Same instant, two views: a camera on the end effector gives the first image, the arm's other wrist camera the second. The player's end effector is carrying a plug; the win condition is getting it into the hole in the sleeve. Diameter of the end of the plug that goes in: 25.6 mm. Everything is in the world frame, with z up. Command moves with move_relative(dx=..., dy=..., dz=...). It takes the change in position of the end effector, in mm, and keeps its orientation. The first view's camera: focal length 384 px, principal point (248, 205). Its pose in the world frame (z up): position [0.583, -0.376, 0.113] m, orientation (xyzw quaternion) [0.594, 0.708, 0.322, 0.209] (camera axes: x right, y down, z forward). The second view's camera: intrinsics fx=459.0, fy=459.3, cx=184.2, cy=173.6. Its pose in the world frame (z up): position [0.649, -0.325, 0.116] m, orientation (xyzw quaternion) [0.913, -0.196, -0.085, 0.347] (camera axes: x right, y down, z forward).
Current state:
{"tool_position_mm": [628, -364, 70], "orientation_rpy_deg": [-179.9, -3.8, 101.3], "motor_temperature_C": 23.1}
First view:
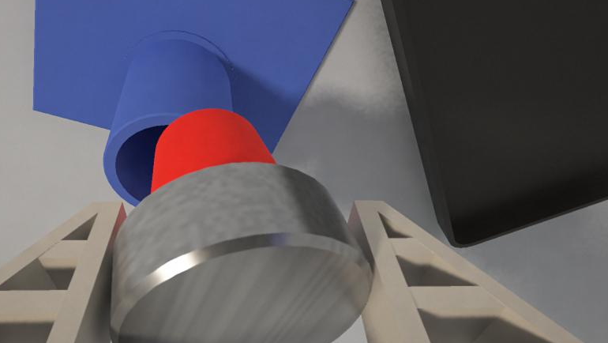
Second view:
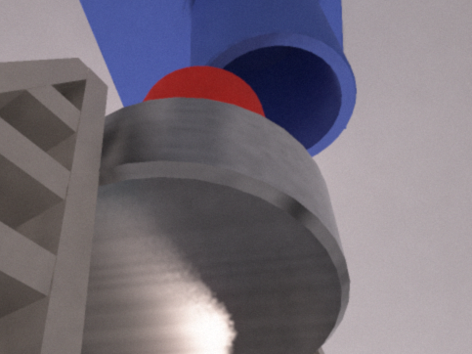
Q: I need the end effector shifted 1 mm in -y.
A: move_relative(dx=0, dy=-1, dz=0)
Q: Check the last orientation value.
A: [-179.9, -3.8, 101.3]
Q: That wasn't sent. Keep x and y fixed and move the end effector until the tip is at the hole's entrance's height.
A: move_relative(dx=0, dy=0, dz=-7)
